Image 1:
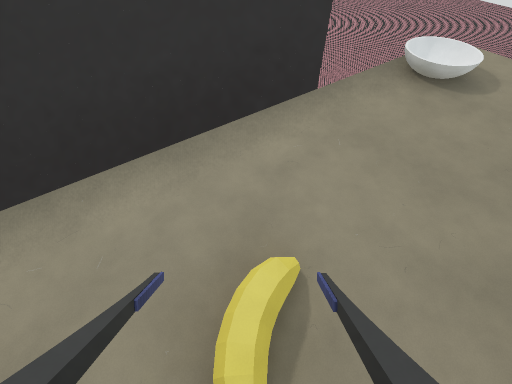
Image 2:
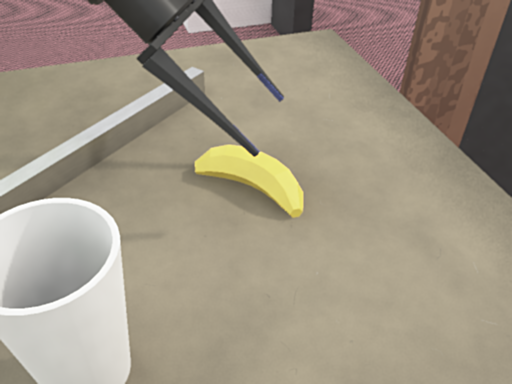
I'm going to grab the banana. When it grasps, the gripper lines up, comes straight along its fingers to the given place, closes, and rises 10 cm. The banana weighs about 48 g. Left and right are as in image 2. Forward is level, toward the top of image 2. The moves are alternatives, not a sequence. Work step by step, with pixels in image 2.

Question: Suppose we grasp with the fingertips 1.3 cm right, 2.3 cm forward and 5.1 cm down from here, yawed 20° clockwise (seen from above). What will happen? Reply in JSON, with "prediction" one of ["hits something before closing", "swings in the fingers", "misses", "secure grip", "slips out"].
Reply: Open fingertips: [257, 180] and [304, 138]
Their height above the table: 0.8 cm
Way in: a finger hits the banana at [237, 154].
Answer: {"prediction": "hits something before closing"}

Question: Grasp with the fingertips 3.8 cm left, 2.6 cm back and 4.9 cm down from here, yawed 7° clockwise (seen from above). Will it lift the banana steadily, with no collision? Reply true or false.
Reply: Open fingertips: [202, 222] and [242, 165]
Their height above the table: 1.0 cm
Way in: a finger hits the banana at [224, 146].
Answer: false

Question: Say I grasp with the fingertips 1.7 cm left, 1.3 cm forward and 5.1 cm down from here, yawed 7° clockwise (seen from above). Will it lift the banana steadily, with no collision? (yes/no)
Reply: Open fingertips: [230, 191] and [265, 141]
Their height above the table: 0.8 cm
Way in: clear.
The fingers overlap it by 2.6 cm from their tips.
Width at the pads: 3.0 cm
Once gripped, the pads press on it head-on.
Weight: about 48 g
Center of mass: [253, 172]
The pads can hold that.
Answer: yes

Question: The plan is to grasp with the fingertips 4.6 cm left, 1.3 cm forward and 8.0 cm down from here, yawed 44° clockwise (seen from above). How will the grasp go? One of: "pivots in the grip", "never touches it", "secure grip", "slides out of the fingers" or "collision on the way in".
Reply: Open fingertips: [179, 203] and [253, 175]
Their height above the table: -2.1 cm
Way in: a finger hits the table at [242, 144].
Answer: collision on the way in

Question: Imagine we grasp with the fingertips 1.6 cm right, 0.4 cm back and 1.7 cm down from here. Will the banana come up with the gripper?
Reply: Open fingertips: [279, 175] and [299, 120]
Their height above the table: 4.2 cm
Way in: clear.
Between the pads: nothing. They close 1.9 cm to the side of it.
Answer: No.
